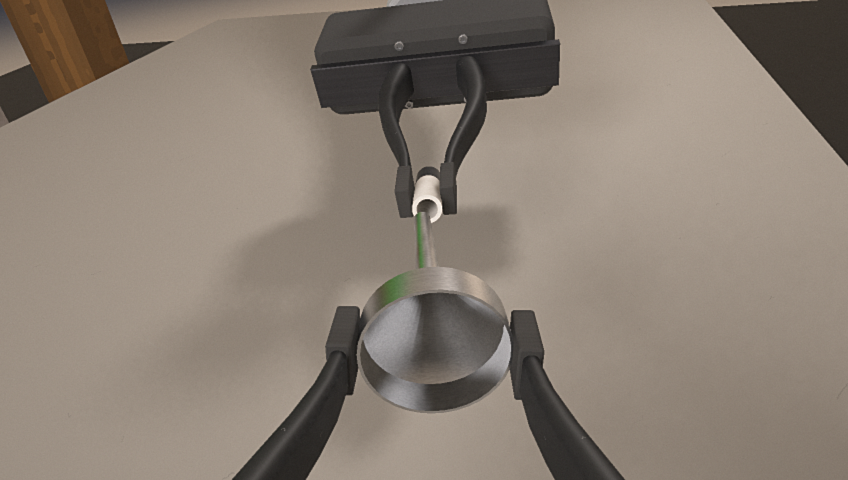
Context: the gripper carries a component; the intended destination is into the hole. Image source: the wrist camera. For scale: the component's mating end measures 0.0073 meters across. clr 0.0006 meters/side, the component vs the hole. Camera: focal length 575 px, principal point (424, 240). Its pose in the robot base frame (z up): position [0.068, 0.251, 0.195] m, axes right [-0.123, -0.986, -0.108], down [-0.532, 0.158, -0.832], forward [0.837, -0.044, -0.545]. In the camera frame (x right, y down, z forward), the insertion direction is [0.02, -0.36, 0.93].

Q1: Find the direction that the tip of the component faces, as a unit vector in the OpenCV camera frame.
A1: [-0.05, -0.48, 0.88]
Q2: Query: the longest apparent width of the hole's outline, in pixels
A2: 21
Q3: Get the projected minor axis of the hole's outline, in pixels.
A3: 20
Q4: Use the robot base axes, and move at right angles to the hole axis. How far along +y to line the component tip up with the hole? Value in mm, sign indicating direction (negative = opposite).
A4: -0.8
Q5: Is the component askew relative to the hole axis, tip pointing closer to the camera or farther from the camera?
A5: Closer
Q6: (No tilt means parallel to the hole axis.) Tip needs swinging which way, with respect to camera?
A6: Away from the camera.
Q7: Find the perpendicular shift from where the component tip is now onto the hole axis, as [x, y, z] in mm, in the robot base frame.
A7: [-1.0, -0.8, -4.2]
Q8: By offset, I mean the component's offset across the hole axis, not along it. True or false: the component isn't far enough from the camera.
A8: True
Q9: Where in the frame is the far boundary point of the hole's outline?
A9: (426, 219)
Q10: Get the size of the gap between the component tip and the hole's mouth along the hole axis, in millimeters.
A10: 24.2
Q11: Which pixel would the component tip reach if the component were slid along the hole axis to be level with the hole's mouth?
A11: (423, 199)
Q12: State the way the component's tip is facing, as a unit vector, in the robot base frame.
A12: [0.99, -0.07, -0.08]
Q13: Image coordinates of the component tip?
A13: (422, 219)
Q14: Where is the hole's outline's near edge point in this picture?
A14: (427, 198)
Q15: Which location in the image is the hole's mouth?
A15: (427, 209)
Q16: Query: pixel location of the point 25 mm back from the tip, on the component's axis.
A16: (425, 254)
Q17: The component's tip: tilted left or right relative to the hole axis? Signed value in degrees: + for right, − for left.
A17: -5
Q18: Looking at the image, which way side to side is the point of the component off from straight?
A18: Left
